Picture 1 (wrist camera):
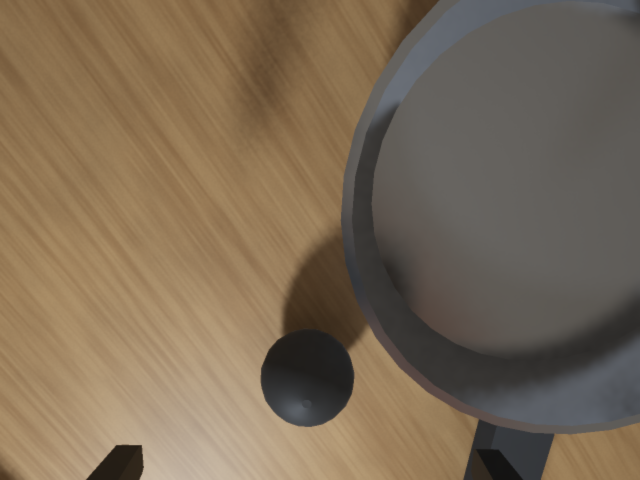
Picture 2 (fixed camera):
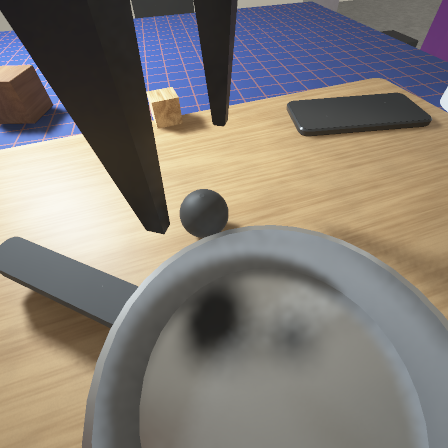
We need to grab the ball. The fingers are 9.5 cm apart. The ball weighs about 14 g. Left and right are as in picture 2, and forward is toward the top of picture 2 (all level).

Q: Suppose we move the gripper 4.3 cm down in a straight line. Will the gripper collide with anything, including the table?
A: Yes.
